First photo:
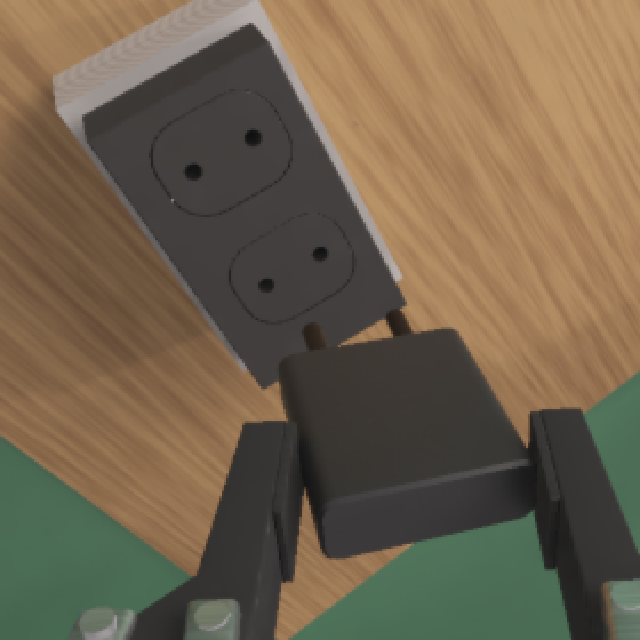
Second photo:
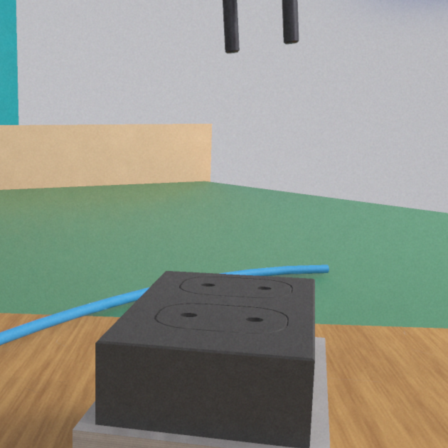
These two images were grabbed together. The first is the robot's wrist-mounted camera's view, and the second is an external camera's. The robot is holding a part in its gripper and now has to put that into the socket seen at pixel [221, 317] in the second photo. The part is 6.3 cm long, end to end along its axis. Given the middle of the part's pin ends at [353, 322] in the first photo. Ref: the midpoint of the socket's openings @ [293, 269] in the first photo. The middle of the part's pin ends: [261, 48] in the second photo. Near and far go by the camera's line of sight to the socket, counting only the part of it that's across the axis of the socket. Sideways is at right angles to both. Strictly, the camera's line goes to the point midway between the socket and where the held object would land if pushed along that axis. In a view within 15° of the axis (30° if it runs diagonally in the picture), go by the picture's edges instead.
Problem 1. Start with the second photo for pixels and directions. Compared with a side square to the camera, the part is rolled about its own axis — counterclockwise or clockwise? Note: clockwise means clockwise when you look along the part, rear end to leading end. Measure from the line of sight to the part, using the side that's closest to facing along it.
clockwise
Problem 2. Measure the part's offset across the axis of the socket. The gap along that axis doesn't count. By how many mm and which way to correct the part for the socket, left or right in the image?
8.6 mm left
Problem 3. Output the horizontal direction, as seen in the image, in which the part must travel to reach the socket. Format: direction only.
left
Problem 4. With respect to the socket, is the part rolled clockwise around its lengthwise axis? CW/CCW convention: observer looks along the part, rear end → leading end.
yes
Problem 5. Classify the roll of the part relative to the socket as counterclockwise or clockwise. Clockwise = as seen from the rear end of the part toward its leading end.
clockwise
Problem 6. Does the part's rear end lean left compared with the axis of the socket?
yes
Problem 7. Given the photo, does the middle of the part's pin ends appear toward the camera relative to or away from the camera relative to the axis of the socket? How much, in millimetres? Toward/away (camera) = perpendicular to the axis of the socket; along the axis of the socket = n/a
away, 22.9 mm
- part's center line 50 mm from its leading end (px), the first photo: [412, 464]
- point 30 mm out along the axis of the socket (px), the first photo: [319, 315]
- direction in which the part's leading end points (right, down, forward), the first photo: [-0.28, -0.51, 0.81]
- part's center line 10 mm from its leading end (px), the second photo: [259, 13]
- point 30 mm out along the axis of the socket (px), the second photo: [224, 214]
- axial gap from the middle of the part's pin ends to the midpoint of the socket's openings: 77.3 mm
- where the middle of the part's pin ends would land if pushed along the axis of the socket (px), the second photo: [250, 300]
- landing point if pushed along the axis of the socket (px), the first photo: [275, 197]
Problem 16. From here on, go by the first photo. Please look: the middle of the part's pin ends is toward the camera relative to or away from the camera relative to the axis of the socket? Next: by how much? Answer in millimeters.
toward, 23.6 mm
